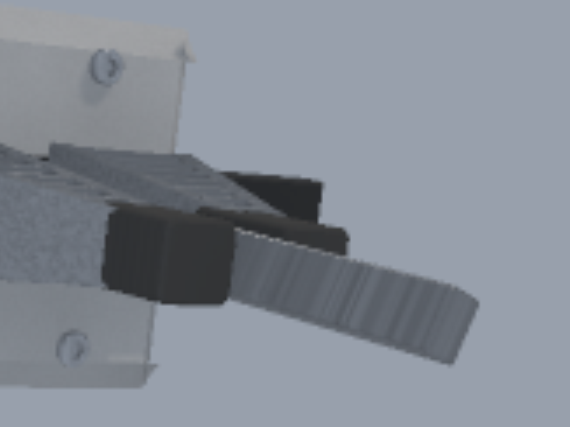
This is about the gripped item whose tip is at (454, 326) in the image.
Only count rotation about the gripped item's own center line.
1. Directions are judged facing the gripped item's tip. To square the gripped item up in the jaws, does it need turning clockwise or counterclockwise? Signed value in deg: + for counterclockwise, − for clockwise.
20
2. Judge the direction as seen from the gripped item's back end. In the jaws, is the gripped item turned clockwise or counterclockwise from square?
counterclockwise
